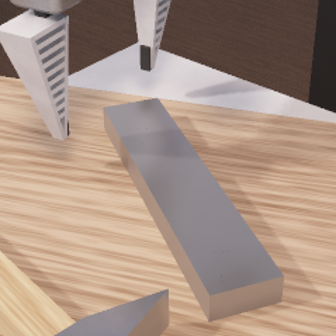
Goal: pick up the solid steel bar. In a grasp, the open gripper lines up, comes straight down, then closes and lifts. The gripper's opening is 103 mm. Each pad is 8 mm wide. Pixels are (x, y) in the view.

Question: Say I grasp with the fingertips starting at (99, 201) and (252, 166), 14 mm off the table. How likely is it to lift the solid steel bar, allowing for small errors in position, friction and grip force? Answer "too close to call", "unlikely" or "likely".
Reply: likely
